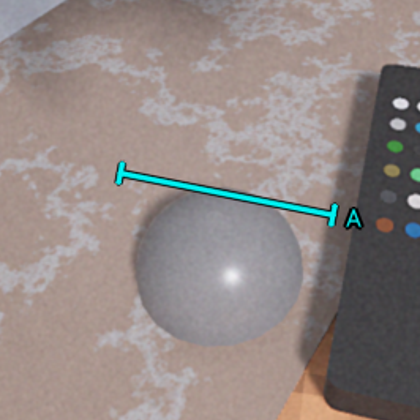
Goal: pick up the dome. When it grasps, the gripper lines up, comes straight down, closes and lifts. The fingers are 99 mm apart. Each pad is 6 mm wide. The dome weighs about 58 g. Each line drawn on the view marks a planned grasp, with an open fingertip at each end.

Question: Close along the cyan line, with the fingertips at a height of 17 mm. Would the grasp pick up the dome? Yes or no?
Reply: No
